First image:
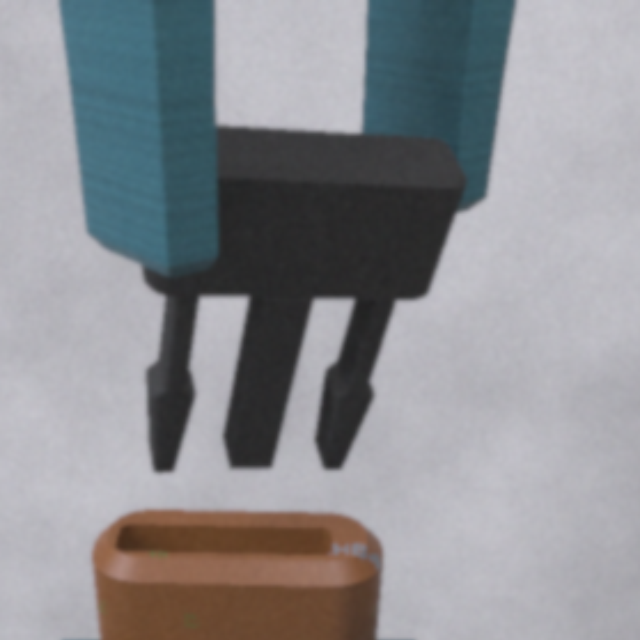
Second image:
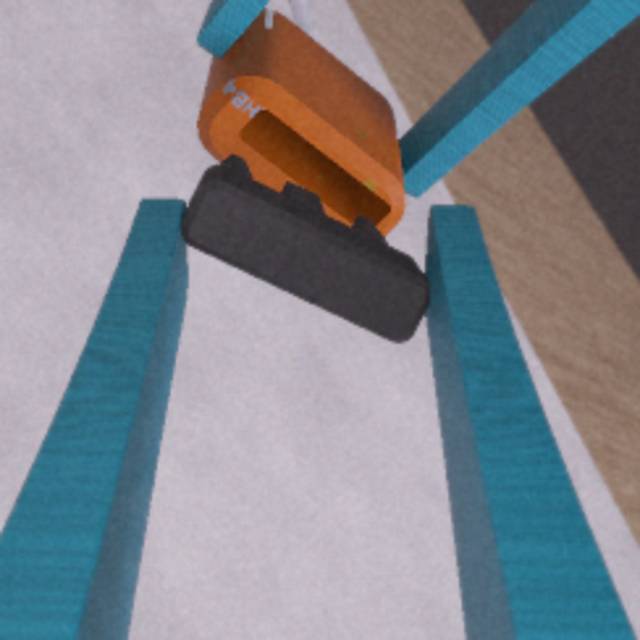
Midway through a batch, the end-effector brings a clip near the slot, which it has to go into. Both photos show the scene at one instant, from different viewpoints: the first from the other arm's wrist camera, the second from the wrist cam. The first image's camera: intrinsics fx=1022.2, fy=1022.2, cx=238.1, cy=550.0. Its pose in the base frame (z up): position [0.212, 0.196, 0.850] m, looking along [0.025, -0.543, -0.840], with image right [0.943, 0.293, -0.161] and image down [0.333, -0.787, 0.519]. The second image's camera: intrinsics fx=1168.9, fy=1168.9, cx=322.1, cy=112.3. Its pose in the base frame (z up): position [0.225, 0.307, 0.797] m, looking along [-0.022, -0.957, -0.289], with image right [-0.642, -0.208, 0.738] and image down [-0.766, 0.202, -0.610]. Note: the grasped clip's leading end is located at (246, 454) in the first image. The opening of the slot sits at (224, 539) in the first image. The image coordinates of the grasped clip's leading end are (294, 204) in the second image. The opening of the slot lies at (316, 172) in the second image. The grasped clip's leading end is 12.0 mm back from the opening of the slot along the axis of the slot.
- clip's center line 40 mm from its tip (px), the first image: (307, 175)
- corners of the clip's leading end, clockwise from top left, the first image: (147, 439), (333, 437), (343, 469), (153, 473)
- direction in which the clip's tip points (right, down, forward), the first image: [-0.15, 0.64, 0.75]
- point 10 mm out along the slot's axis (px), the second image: (315, 201)
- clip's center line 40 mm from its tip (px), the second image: (307, 259)
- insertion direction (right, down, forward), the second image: [0.00, -0.42, 0.91]
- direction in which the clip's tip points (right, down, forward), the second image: [-0.06, -0.09, 0.99]
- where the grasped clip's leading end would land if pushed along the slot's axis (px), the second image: (296, 169)
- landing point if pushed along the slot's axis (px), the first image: (246, 533)

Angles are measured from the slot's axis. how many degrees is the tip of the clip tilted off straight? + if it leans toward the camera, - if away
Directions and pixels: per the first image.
-18°

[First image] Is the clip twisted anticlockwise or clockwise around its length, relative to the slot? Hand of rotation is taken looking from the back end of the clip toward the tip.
anticlockwise

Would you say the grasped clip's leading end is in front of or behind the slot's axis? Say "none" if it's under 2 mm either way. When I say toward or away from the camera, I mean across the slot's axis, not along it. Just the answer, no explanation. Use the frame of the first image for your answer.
none

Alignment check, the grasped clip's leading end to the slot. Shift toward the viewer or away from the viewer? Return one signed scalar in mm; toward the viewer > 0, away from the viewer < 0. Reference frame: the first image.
2

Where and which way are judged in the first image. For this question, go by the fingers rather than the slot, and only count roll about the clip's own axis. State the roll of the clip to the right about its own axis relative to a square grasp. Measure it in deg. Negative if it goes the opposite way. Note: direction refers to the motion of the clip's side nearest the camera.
-25

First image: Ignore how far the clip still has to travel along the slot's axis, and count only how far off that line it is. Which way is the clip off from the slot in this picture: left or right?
right

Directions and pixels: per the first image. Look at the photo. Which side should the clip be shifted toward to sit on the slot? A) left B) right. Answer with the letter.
A

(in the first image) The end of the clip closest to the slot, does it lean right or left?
It leans left.
